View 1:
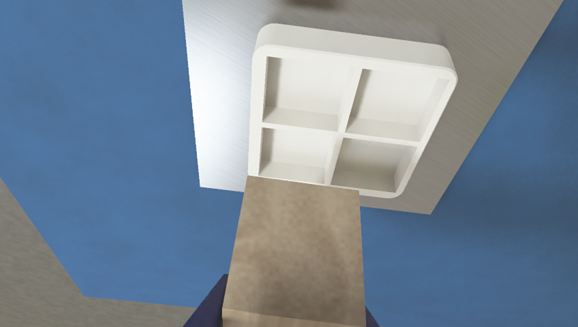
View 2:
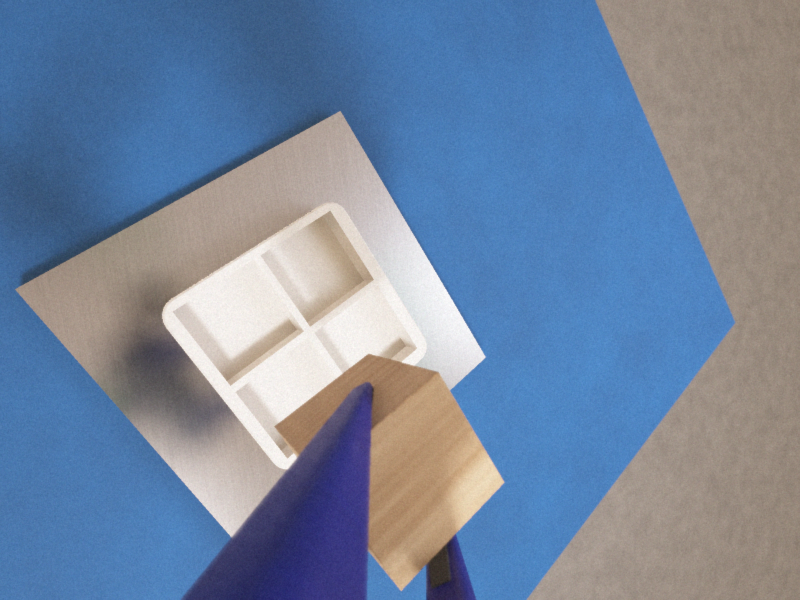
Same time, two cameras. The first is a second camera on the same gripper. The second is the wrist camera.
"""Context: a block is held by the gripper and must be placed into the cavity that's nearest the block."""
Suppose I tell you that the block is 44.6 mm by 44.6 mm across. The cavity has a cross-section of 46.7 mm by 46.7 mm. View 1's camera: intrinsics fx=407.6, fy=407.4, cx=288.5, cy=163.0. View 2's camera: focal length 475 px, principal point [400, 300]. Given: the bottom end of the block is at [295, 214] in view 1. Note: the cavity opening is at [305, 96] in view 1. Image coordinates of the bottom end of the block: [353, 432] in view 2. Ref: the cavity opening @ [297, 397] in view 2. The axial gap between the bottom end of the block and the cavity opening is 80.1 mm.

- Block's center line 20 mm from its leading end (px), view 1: [292, 255]
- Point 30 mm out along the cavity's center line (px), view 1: [302, 133]
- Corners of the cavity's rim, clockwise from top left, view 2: [235, 392], [308, 337], [354, 402], [287, 458]
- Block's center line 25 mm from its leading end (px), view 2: [379, 450]
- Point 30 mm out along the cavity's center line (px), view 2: [313, 409]
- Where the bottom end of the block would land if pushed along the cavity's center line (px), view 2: [300, 395]
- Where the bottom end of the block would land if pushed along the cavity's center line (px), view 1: [304, 99]

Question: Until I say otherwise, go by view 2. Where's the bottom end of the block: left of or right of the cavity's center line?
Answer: Right

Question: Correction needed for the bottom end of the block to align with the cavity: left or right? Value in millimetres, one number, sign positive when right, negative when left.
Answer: -1.3

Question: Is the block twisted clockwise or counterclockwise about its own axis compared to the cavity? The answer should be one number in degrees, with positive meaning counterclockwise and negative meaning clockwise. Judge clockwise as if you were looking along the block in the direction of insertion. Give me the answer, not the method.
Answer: -1

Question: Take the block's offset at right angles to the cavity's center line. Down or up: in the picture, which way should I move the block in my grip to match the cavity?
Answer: down
